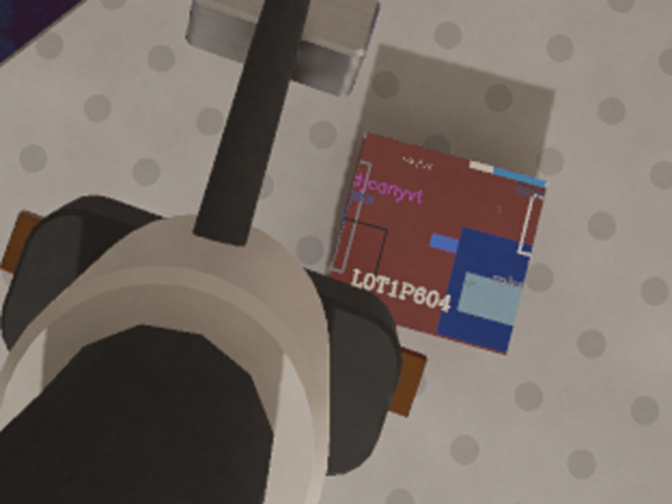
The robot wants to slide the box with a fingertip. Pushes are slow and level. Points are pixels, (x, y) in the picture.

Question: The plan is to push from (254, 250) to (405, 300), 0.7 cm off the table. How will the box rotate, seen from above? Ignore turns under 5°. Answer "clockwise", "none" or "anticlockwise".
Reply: anticlockwise
